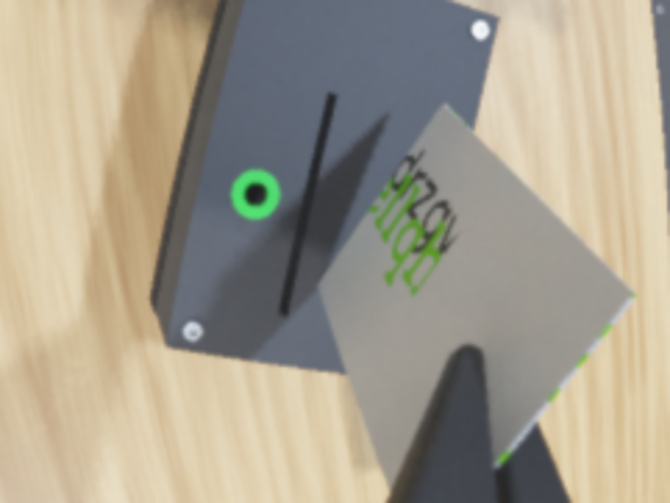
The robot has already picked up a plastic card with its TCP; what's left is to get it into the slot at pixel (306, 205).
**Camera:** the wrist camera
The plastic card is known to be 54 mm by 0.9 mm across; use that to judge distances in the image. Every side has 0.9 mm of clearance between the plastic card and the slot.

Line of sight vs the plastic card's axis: 28°
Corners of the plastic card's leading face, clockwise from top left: (439, 107), (442, 109), (323, 282), (320, 280)
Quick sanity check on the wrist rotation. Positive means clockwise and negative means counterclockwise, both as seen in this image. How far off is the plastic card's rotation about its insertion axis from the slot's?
15°
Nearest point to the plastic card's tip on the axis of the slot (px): (316, 209)
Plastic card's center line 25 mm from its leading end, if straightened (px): (421, 208)
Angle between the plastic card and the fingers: 23°
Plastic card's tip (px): (379, 197)
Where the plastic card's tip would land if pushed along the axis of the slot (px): (366, 194)
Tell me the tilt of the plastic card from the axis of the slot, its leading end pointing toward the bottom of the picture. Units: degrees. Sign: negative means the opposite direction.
-20
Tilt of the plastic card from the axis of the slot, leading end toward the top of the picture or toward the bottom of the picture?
Up
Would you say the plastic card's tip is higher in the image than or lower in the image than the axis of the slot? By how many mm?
7.3 mm higher
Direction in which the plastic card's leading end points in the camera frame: [-0.32, -0.36, 0.88]
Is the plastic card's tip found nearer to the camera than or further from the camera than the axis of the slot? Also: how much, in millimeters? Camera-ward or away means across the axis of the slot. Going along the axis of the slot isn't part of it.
13.8 mm further
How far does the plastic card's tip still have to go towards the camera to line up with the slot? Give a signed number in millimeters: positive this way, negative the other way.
13.8
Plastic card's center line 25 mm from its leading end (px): (407, 246)
